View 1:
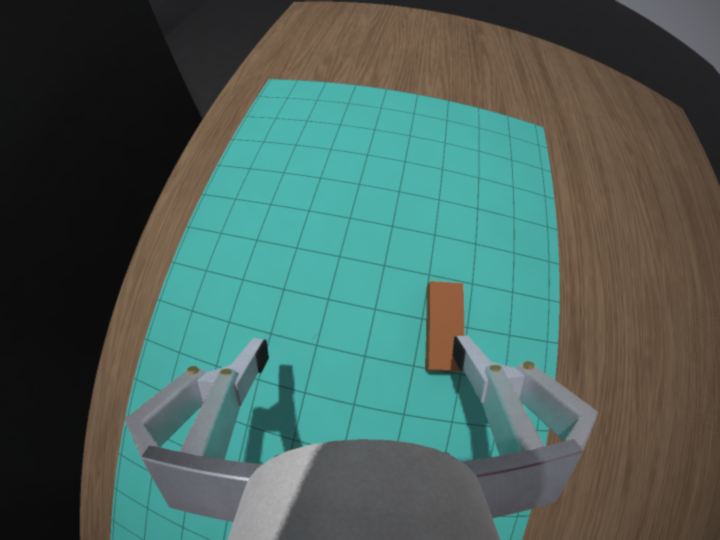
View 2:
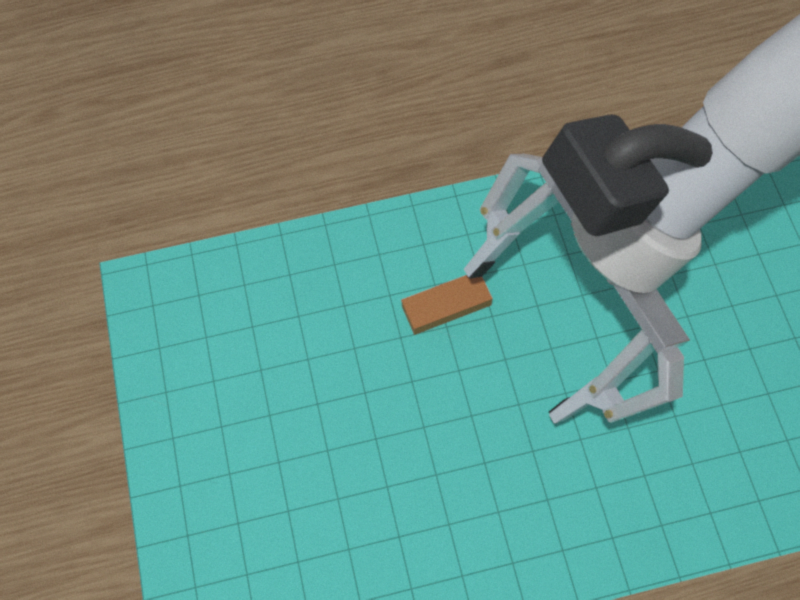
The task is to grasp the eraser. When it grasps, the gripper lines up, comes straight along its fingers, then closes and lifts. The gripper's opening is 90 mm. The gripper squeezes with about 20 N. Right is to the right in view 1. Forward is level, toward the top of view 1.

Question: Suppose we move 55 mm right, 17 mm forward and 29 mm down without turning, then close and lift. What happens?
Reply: It's held firmly, and lifts cleanly.
